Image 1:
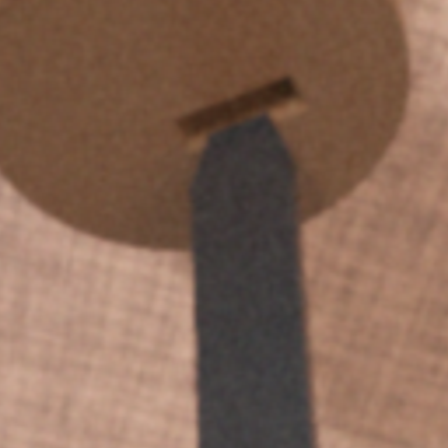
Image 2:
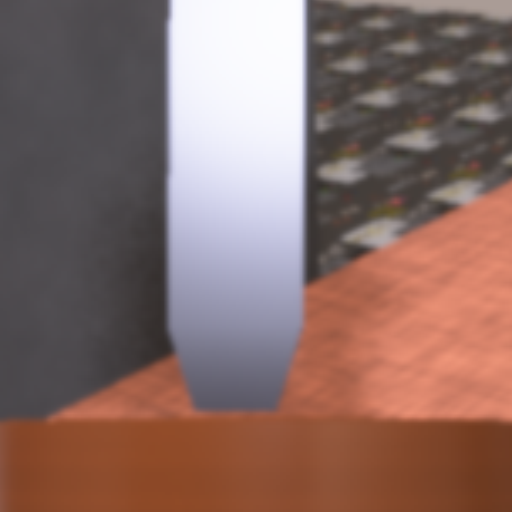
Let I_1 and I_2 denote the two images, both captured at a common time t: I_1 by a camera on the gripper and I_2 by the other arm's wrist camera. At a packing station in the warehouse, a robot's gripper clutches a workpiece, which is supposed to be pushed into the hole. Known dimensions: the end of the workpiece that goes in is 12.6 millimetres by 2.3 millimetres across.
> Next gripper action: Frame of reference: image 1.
It's lined up and straight, so slide it straight in.
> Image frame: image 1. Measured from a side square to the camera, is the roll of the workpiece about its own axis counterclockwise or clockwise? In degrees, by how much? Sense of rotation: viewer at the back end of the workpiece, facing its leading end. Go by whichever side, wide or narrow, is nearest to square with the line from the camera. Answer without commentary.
21° counterclockwise
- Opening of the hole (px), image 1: [237, 115]
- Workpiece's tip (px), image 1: [240, 126]
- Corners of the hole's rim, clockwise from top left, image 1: [174, 124], [288, 80], [302, 106], [190, 148]
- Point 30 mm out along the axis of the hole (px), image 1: [248, 313]
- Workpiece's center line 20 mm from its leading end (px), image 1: [246, 254]
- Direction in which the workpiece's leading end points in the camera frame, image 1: [0.00, -0.88, 0.48]
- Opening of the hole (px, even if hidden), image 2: [235, 425]
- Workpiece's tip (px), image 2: [235, 411]
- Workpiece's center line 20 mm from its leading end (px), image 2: [236, 201]
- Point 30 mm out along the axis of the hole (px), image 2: [237, 111]
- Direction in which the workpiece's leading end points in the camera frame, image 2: [0.00, 1.00, -0.09]
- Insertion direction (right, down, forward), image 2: [0.00, 1.00, -0.09]
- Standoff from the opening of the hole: 1.3 mm
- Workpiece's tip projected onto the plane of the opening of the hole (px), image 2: [235, 425]
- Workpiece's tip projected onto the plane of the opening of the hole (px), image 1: [239, 118]
